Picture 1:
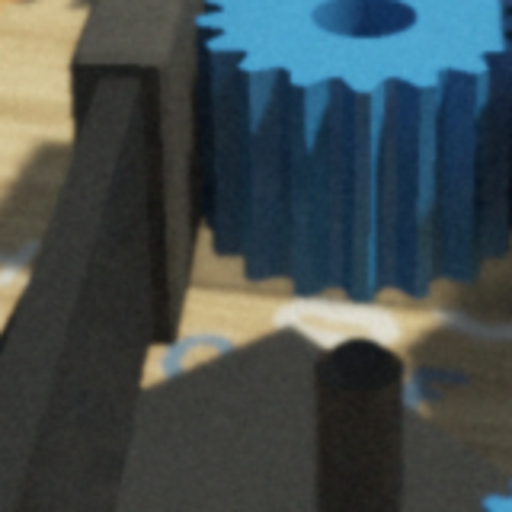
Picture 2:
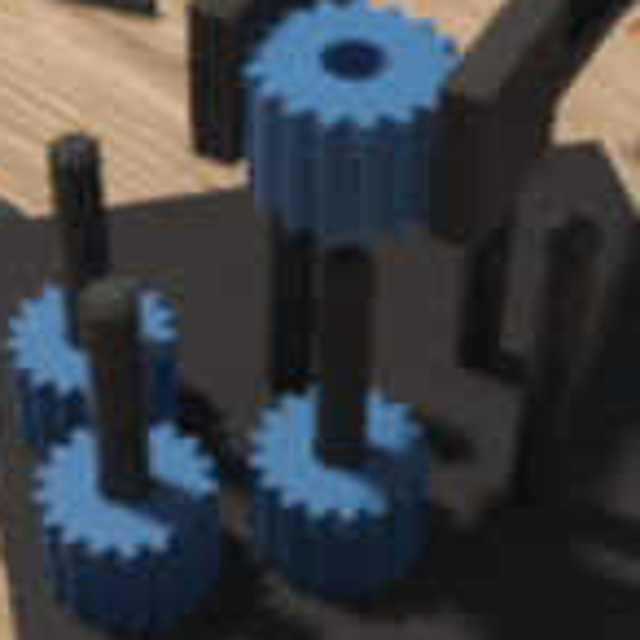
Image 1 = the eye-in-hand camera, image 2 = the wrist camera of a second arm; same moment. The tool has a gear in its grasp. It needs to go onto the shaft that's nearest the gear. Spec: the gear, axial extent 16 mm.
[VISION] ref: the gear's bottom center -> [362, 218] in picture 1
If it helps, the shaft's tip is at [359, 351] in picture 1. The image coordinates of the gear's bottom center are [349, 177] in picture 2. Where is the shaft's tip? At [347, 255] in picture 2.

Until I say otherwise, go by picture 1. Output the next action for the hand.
It's lined up and straight, so slide it straight on.
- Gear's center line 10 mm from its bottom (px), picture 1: [363, 97]
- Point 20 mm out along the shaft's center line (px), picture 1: [360, 119]
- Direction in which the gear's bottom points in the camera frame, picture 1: [-0.02, 0.90, 0.43]
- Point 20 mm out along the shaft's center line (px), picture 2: [352, 120]
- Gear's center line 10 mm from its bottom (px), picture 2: [352, 106]
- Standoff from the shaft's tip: 0.0118 m
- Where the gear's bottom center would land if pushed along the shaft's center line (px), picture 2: [346, 254]
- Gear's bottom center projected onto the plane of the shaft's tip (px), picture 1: [361, 351]
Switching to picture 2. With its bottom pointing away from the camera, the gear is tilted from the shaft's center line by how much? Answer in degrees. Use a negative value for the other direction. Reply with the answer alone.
-0.1
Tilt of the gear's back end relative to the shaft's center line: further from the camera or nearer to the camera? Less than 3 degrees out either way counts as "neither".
neither
